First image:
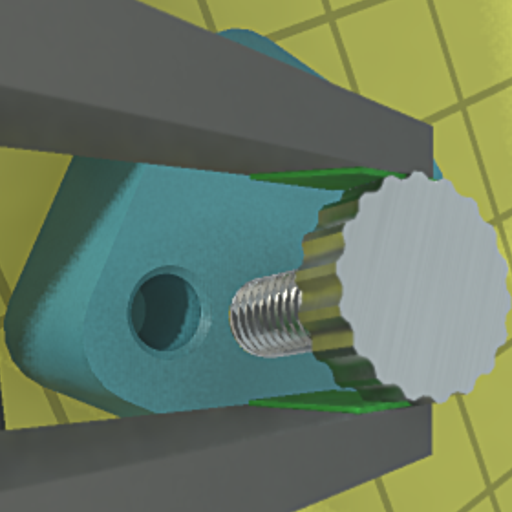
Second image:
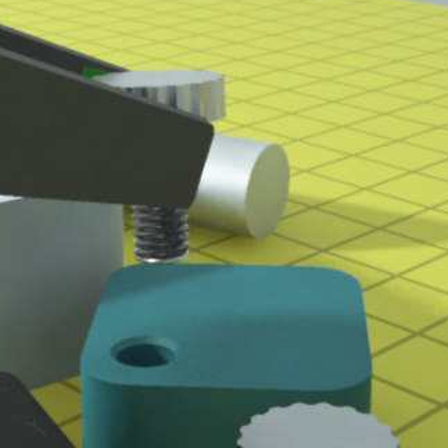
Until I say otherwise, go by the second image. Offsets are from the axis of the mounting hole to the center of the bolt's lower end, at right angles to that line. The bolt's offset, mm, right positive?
3.4 mm
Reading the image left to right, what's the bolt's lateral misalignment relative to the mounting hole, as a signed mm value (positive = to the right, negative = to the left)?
+3.4 mm
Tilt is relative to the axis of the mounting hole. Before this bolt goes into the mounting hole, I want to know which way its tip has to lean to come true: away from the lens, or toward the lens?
Away from the lens
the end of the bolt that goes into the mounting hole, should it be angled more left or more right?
left
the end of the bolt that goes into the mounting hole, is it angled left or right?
right
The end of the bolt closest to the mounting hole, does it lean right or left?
It leans right.
